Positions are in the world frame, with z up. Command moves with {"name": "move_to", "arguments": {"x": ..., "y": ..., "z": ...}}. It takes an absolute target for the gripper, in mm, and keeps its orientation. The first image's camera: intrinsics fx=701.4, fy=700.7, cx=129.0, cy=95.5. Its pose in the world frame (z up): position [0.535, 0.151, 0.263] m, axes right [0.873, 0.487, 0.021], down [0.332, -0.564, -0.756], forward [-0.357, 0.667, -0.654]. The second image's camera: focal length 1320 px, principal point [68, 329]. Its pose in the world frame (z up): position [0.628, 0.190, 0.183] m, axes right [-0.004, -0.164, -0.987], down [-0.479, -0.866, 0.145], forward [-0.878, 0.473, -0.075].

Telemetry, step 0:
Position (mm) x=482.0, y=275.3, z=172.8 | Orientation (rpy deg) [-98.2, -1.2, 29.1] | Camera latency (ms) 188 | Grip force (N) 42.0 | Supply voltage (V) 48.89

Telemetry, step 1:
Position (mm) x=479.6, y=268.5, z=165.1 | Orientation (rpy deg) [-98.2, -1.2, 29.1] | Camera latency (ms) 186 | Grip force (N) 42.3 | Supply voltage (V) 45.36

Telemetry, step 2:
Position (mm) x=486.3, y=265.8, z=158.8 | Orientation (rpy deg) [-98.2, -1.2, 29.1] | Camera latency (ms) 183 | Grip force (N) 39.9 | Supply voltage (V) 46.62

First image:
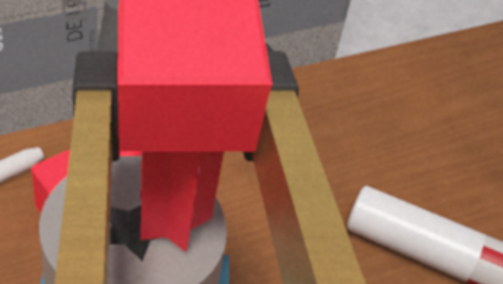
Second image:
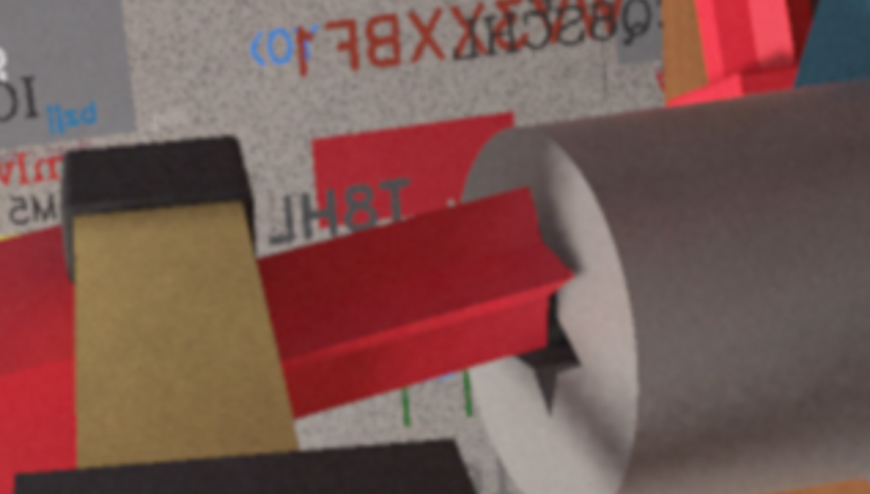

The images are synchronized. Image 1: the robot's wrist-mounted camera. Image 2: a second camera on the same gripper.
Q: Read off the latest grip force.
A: 39.9 N
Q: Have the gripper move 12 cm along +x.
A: {"name": "move_to", "arguments": {"x": 606.3, "y": 265.8, "z": 158.8}}
